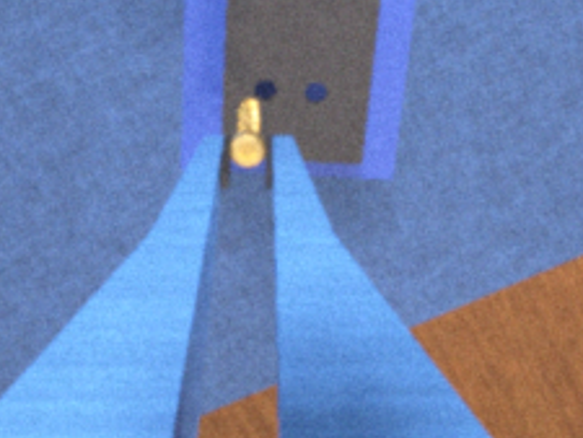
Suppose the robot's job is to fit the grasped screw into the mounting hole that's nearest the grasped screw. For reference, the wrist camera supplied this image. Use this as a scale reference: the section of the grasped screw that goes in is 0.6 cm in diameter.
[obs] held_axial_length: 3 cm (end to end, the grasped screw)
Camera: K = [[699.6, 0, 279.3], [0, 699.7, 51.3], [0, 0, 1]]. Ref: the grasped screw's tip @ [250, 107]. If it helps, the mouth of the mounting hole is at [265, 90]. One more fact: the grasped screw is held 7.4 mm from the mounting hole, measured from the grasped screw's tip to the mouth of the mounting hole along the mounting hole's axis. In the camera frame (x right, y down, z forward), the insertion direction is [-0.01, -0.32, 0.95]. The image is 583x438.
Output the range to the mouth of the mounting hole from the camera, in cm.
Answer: 22.2 cm
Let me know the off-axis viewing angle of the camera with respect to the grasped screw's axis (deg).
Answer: 23.9°
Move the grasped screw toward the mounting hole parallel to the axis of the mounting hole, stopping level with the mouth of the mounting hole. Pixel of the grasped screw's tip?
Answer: [250, 98]
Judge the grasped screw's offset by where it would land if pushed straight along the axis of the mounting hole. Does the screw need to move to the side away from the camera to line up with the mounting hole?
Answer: No
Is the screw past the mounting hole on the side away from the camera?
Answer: Yes
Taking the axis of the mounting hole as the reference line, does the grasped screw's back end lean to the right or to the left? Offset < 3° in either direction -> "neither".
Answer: neither
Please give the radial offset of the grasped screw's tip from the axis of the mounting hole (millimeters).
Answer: 5.4 mm
